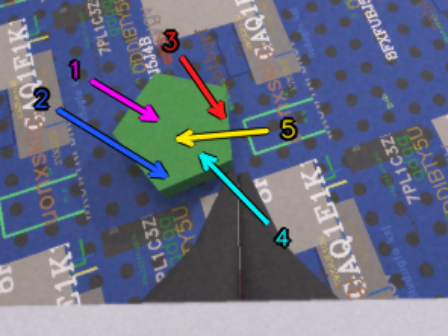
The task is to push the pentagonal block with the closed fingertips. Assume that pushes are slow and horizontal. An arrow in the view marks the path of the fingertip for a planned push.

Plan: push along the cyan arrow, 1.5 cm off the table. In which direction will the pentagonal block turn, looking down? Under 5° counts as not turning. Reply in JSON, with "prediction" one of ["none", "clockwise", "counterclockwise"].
{"prediction": "none"}
